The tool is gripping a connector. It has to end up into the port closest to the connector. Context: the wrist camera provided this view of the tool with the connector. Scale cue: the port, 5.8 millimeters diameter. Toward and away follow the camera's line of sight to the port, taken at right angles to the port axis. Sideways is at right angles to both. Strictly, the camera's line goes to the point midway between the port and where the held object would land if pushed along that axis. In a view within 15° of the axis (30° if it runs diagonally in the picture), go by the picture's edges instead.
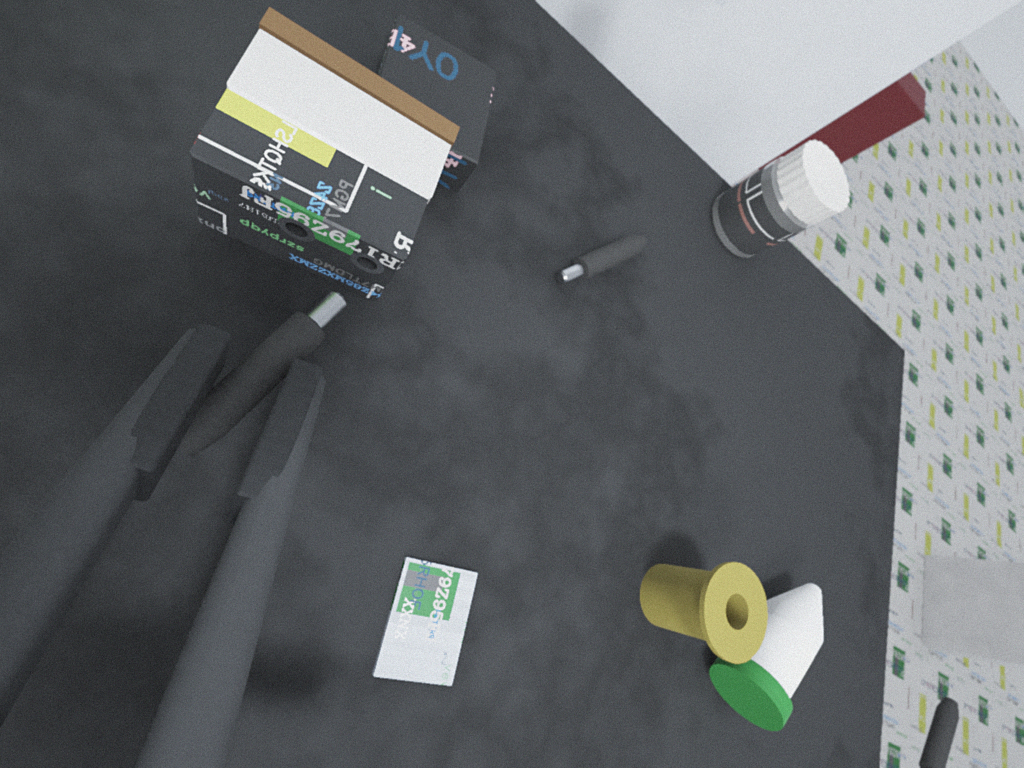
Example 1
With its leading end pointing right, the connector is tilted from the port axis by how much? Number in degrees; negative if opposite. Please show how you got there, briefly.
Leading end at (340,297)
50 mm back along its center line: (184,444)
If it were straight, that would be at (263,482)
The difference has a component of 89.6 px left
At about 4.93 px/mm, that's 89.6 / 4.93 = 18.2 mm
Its back end leans asin(18.2 / 50) = 21° that way, so its leading end points right
Answer: 21
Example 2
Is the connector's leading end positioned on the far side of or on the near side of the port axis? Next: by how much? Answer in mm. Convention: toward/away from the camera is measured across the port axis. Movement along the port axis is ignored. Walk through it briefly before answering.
Leading end at (340,297), port at (367,263)
Gap along the axis ≈ 13.5 mm
Pushed straight in, it lands at (358,255)
Its miss has a component of 3.7 px to the near side
Scale that way ≈ 1.69 px/mm
Offset = 3.7 / 1.69 = 2.2 mm
Answer: Near side, 2.2 mm
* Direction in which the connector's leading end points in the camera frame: [0.54, -0.72, 0.43]
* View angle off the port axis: 63 degrees
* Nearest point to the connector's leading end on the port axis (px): (350,304)
